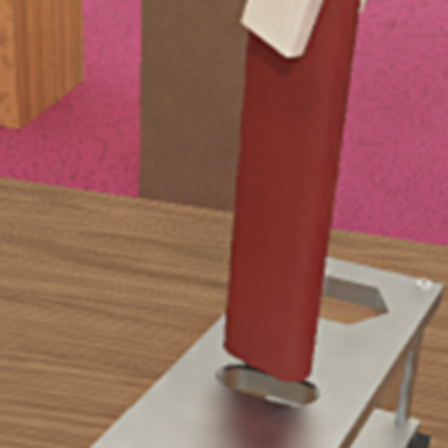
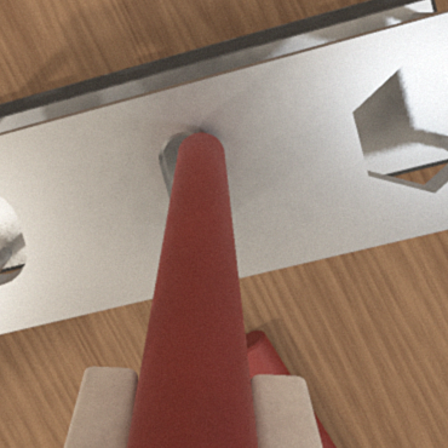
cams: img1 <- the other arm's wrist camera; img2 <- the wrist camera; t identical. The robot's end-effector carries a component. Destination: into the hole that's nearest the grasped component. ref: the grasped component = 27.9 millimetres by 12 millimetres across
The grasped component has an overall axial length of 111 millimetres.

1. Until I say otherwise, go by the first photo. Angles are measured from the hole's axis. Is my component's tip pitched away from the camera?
Yes.

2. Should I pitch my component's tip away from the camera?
No.

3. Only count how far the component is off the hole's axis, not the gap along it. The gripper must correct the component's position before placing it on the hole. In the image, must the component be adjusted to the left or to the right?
To the right

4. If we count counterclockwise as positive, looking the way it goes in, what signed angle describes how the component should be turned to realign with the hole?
16°

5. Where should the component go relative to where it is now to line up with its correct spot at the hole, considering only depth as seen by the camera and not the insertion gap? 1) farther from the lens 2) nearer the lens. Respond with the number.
2
